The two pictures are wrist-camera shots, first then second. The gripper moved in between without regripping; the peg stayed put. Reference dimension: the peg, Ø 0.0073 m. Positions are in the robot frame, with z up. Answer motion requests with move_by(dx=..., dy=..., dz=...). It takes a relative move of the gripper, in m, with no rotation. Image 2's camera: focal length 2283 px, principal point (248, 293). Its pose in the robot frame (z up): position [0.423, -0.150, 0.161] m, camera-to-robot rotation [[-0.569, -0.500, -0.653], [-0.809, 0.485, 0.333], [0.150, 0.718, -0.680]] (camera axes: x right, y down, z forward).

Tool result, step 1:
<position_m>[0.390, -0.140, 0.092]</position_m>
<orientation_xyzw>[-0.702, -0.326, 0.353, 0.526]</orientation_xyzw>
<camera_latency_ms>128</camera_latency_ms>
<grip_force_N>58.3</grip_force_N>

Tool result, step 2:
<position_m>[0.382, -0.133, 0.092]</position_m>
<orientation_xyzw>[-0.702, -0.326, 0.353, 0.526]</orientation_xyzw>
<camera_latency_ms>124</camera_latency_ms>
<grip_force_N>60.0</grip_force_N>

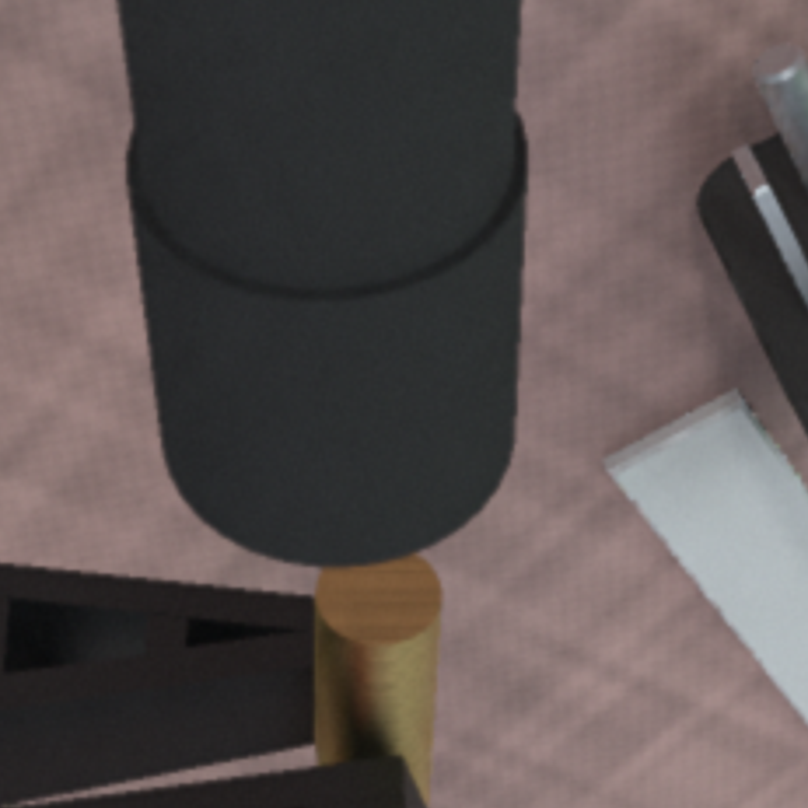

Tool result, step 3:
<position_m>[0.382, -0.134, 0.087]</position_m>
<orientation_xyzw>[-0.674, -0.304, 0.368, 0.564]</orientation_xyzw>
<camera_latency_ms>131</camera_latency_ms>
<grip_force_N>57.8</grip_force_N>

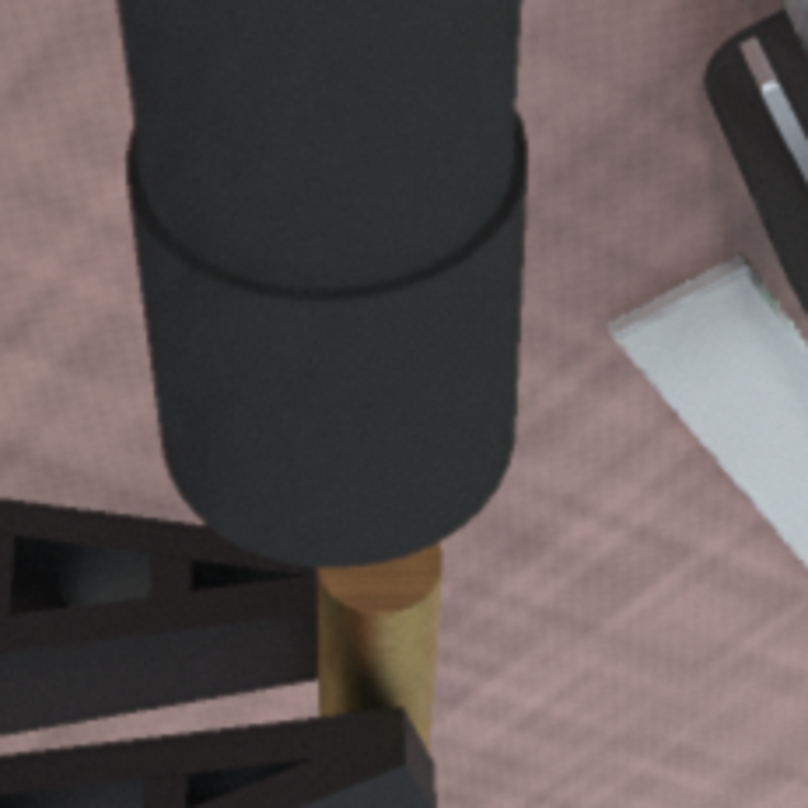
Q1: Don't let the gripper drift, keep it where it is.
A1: move_by(dx=0.000, dy=0.000, dz=0.000)
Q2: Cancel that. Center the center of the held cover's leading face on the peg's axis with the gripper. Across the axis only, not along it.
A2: move_by(dx=-0.001, dy=-0.003, dz=-0.003)
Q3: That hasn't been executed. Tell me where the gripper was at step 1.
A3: [0.390, -0.140, 0.092]
